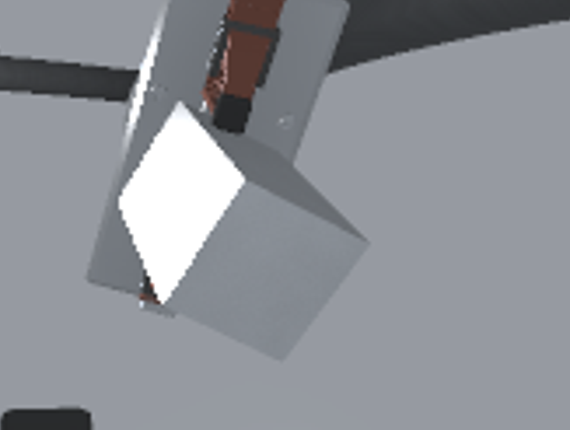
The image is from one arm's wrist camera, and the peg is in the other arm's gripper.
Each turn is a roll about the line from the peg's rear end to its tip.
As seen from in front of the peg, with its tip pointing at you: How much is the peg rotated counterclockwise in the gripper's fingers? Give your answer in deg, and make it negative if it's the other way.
-16

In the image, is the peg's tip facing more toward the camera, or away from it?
Toward

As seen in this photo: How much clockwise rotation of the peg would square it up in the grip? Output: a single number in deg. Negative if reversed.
-16
